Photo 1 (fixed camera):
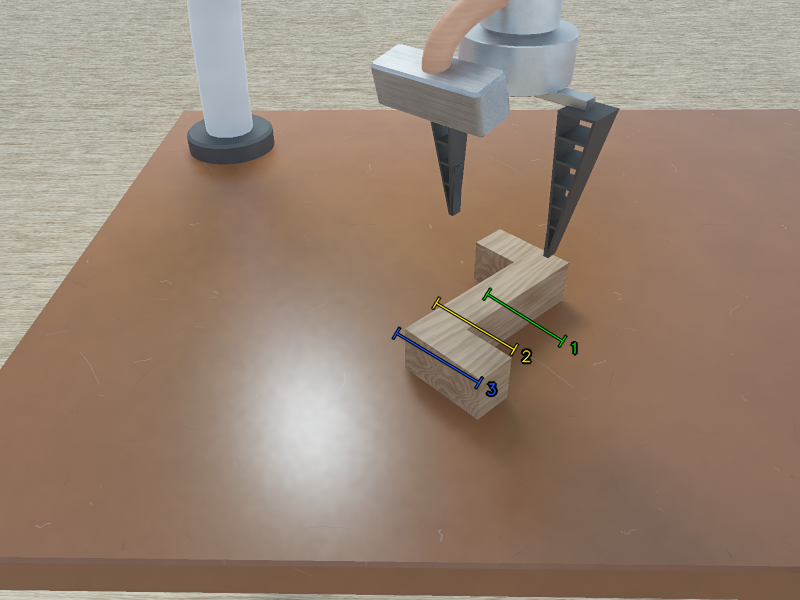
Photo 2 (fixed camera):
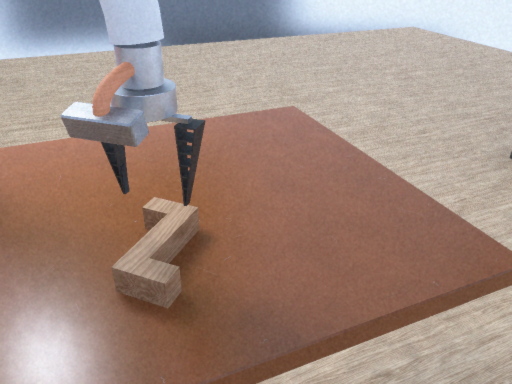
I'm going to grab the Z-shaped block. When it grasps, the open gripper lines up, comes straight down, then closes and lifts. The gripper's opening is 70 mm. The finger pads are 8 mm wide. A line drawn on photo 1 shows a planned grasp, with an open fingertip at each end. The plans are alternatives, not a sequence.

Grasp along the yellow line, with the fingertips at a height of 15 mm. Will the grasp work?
Yes

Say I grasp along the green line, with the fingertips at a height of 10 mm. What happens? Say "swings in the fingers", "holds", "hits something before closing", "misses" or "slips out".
holds
